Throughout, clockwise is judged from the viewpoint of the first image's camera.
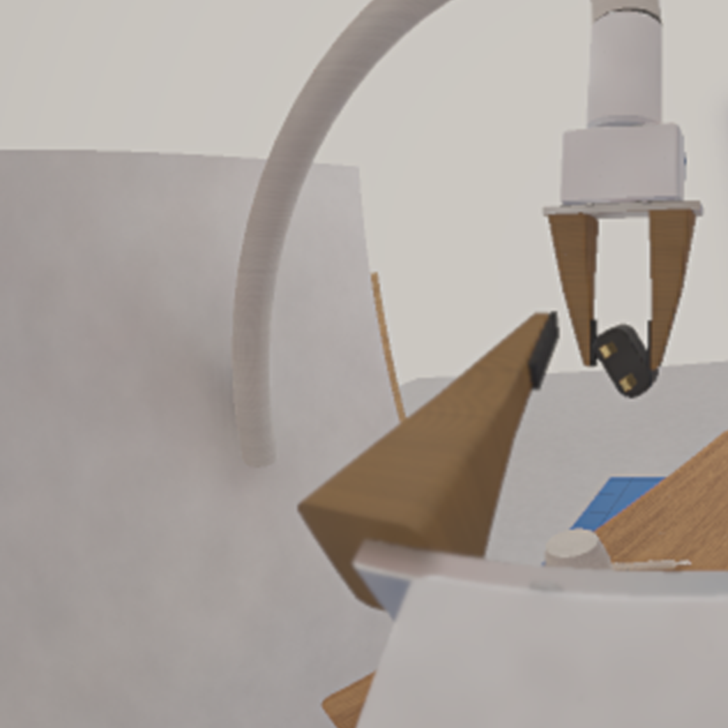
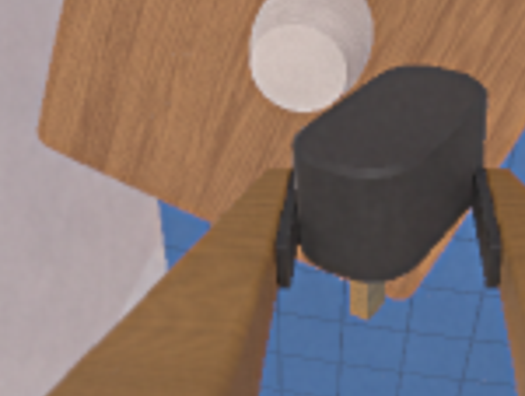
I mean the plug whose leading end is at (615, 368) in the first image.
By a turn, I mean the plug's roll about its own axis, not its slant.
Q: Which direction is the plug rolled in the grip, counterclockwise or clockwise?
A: Counterclockwise
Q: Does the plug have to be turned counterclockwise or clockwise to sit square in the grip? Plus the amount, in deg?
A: 31 deg clockwise
